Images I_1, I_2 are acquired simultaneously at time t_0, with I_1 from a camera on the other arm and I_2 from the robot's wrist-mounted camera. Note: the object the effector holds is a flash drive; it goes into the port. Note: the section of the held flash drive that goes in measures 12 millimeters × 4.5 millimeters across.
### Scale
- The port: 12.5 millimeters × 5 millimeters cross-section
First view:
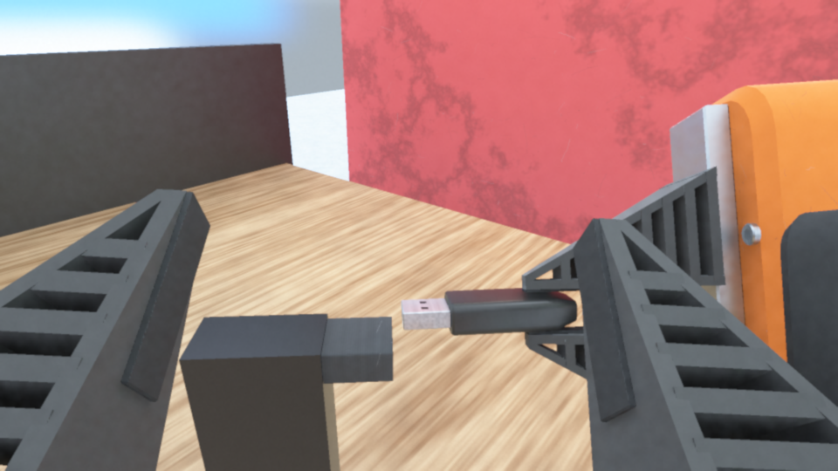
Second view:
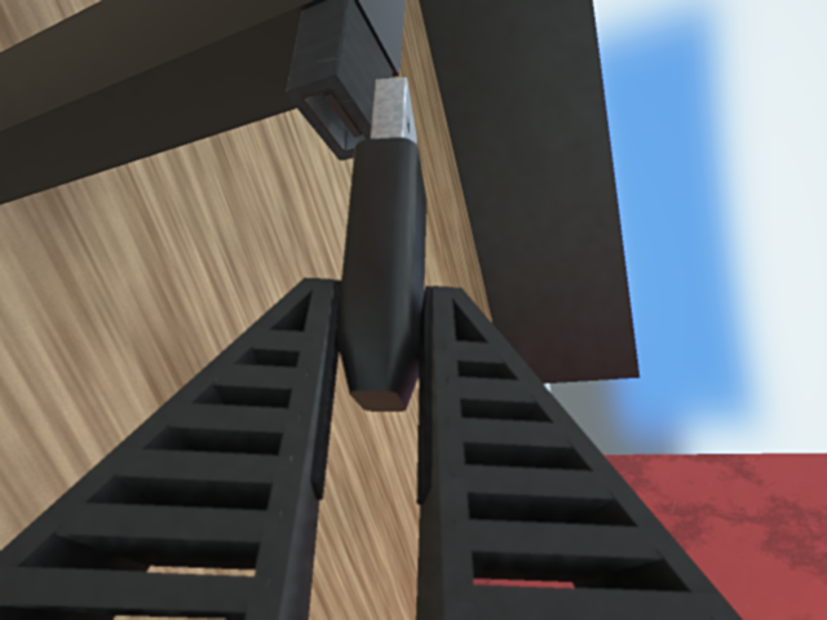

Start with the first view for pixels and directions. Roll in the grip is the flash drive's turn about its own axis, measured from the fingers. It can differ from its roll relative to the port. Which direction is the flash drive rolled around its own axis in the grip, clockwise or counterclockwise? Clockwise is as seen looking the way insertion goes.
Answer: counterclockwise

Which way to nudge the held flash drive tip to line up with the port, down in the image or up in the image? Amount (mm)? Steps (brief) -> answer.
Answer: Leading end at (402, 314), port at (392, 347)
Gap along the axis ≈ 2.6 mm
Pushed straight in, it lands at (392, 314)
Its miss has a component of 32.6 px up in the image
Scale that way ≈ 3.84 px/mm
Offset = 32.6 / 3.84 = 8.5 mm
Answer: 8.5 mm down

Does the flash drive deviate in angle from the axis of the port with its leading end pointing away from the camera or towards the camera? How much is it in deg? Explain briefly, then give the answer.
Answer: Leading end at (402, 314)
30 mm back along its center line: (515, 309)
If it were straight, that would be at (516, 311)
The difference has a component of 0.0 px away from the camera
At about 0.98 px/mm, that's 0.0 / 0.98 = 0.0 mm
Its back end leans asin(0.0 / 30) = 0° that way
Answer: 0 degrees

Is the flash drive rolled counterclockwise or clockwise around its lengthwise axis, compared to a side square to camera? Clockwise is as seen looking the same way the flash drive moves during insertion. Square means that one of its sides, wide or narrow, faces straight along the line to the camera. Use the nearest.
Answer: counterclockwise

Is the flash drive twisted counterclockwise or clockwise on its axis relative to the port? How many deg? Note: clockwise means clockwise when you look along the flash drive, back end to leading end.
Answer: 16 degrees clockwise

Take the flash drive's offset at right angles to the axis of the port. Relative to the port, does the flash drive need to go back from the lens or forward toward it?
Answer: Back from the lens, 7.7 mm.

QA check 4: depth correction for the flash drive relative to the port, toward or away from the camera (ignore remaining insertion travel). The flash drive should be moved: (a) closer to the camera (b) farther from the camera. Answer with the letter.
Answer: b
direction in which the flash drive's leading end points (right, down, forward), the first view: [-1.00, 0.03, -0.07]
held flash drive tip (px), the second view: (397, 109)
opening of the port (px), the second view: (338, 122)
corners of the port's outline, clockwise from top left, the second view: (303, 98), (331, 89), (369, 143), (344, 150)
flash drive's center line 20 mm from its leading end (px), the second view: (390, 222)
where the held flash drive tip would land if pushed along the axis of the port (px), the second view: (398, 96)
